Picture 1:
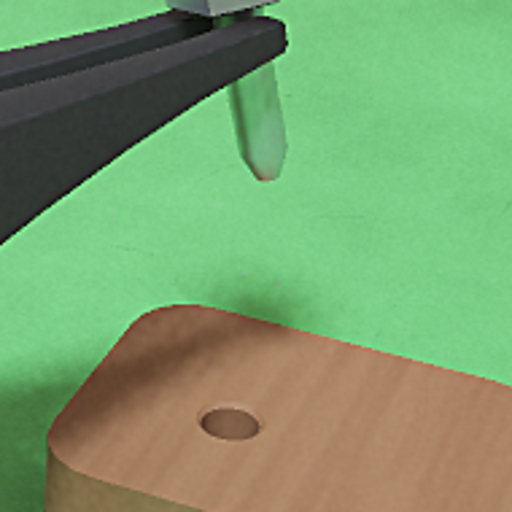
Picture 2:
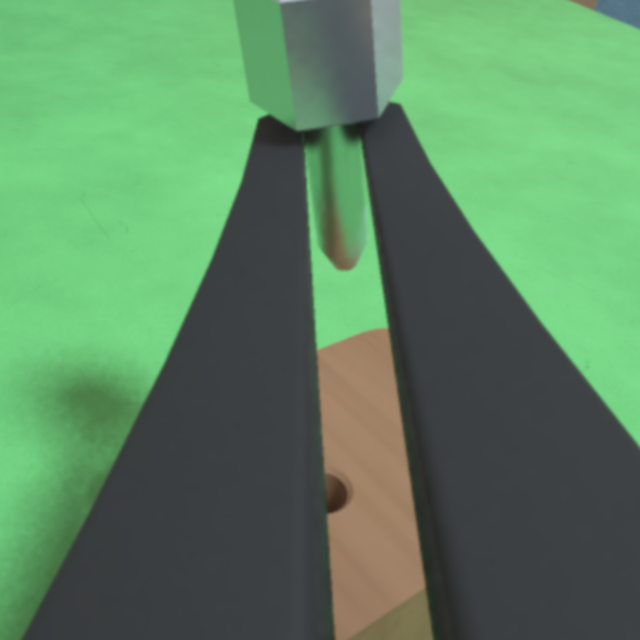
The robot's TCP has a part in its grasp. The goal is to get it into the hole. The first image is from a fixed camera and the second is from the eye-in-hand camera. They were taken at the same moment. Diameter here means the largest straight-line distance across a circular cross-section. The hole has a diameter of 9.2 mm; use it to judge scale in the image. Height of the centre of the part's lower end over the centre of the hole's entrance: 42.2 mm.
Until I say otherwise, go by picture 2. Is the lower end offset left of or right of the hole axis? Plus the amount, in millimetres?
left, 0.5 mm

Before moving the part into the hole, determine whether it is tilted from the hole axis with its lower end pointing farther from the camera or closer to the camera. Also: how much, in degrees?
farther, 11.5°

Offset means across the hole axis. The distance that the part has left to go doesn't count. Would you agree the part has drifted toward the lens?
No

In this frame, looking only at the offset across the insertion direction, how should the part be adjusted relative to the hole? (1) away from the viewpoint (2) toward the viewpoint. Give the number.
2

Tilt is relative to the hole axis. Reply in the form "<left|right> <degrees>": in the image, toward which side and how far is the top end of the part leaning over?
left 9.5

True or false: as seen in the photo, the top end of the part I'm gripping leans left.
True
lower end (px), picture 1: [268, 176]
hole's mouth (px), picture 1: [230, 420]
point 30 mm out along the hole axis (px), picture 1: [246, 252]
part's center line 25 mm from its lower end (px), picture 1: [239, 20]
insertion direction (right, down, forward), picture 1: [-0.06, 0.92, 0.39]
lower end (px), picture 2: [344, 262]
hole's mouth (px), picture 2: [321, 488]
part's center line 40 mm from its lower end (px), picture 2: [319, 16]
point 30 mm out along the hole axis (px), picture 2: [338, 341]
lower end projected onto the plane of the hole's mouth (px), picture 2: [319, 475]
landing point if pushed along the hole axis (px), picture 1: [245, 415]

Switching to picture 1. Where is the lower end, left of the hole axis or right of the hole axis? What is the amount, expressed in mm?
right, 2.2 mm

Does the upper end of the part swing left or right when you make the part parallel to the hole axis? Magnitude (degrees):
right, 14.7°
